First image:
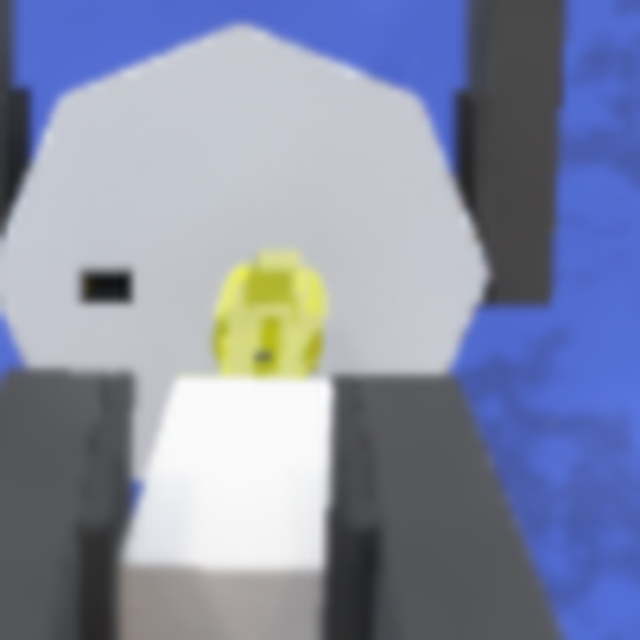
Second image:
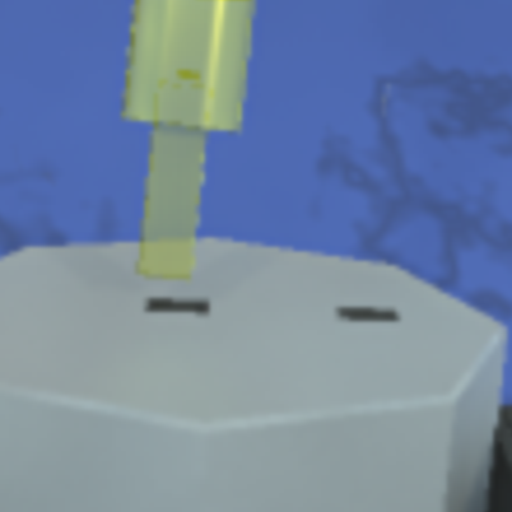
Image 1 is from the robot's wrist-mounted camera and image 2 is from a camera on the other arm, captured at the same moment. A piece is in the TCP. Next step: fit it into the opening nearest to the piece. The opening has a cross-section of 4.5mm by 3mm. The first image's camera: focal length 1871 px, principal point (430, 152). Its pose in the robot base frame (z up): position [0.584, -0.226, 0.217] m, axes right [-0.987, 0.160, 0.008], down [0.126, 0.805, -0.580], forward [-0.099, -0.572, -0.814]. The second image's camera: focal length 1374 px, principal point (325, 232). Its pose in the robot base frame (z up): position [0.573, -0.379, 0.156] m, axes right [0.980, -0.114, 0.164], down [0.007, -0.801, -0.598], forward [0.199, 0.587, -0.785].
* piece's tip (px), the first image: (280, 261)
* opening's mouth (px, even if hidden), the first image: (268, 286)
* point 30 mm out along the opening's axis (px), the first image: (272, 335)
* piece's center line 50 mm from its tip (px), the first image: (244, 487)
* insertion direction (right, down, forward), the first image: [-0.09, -0.06, 0.99]
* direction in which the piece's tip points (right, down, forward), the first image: [-0.03, -0.24, 0.97]
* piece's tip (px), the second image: (164, 276)
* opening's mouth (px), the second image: (177, 305)
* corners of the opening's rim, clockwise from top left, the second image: (149, 298), (206, 301), (205, 312), (147, 310)
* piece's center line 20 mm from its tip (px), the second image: (193, 13)
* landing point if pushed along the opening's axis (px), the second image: (162, 315)
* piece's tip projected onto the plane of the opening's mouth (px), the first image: (279, 258)
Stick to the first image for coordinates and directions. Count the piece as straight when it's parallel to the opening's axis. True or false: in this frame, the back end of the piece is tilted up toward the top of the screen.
False
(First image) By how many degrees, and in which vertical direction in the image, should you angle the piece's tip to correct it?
10.8° down
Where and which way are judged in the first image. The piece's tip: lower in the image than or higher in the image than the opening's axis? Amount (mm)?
higher, 2.6 mm
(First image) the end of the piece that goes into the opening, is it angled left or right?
right
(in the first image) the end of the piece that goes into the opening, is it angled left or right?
right
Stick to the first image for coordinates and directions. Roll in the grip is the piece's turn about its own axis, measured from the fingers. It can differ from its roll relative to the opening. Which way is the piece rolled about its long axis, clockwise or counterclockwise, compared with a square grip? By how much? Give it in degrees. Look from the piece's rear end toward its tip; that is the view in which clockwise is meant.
Can't tell exactly from this view: somewhere between 16.0° clockwise and 19.0° counterclockwise. A closer look or another angle would help.
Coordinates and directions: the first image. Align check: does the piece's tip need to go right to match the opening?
no
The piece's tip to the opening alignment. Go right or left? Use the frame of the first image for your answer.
left
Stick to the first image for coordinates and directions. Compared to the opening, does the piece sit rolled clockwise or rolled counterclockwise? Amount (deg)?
Hard to tell from this view: probably between 14.0° clockwise and 22.0° counterclockwise. I'd look again from closer, or from another side.
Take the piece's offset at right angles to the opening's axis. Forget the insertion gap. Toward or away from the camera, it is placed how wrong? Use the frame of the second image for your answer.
Too much toward the camera
